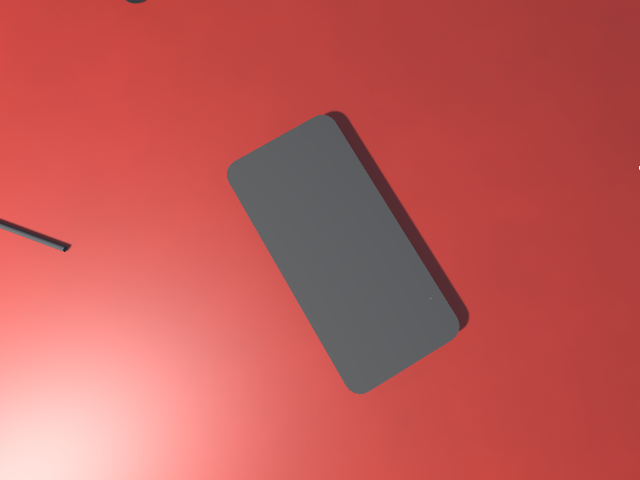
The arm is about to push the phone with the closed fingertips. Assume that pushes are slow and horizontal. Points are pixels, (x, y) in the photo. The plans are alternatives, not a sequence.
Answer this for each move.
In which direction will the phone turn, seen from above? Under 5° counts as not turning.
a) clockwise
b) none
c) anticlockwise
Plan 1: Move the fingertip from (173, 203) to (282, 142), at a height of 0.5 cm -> a
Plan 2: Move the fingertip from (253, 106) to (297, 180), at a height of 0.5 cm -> b
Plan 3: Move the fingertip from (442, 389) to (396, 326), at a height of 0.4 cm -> b
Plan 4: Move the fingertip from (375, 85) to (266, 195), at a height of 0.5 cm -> c
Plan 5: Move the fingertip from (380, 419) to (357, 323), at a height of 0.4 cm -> b
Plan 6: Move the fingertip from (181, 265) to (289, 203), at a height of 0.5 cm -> a
